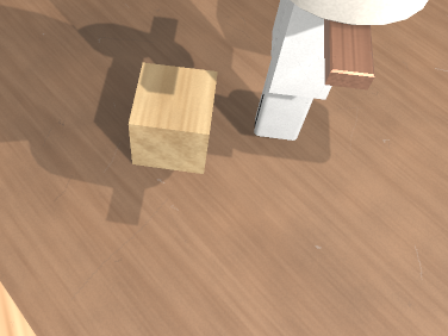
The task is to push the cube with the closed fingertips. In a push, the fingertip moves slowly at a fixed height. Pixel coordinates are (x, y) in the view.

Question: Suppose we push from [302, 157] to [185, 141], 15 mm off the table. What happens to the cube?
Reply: It slides, and turns clockwise by about 25° (seen from above).
